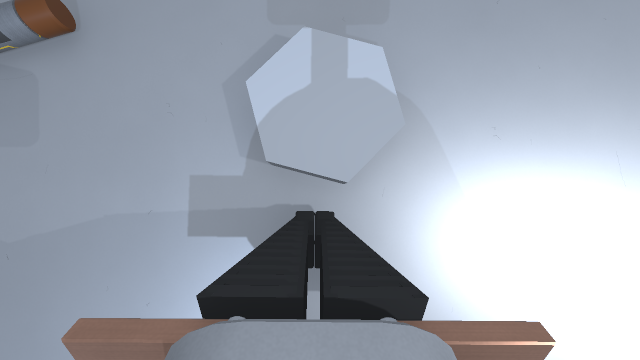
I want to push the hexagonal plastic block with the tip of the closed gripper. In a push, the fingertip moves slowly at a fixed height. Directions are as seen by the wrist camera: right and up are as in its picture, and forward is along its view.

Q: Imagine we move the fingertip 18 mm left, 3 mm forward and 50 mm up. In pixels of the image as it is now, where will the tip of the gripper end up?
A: (277, 119)

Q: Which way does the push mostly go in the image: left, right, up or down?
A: up

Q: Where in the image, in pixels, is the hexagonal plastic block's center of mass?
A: (324, 108)

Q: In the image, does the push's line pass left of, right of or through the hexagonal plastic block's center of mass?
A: Left of it

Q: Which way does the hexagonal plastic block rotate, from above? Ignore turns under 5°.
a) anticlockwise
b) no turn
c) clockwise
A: c
